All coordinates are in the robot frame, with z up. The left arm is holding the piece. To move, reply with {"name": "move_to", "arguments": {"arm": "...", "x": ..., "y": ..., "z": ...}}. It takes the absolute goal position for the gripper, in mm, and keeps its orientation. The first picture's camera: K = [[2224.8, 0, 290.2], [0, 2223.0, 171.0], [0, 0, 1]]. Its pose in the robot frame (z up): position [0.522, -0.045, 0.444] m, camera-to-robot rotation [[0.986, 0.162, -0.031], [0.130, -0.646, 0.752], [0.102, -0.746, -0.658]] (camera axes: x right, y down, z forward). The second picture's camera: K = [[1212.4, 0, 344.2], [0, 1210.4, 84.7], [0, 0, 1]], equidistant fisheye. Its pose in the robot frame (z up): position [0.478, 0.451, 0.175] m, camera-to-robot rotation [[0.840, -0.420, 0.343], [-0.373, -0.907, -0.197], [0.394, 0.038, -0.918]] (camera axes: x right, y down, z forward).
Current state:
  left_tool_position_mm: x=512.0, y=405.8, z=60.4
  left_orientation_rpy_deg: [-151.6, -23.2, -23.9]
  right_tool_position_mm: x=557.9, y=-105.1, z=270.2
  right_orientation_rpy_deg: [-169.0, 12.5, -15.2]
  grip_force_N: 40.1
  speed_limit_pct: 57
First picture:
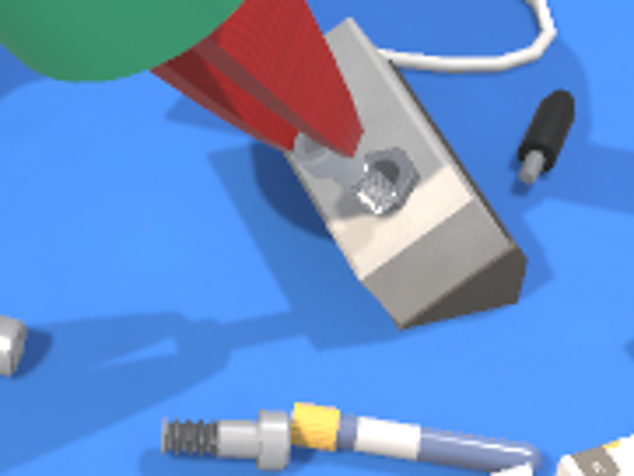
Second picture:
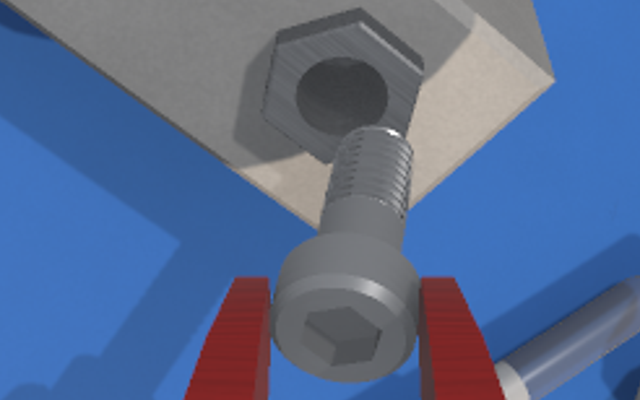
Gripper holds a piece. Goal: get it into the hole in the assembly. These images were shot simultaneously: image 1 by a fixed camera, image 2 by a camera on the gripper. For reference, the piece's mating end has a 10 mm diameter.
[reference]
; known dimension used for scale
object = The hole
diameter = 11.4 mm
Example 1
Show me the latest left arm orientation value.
[-151.6, -23.2, -23.9]

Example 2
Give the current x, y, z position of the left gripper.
x=512.0, y=405.8, z=60.4
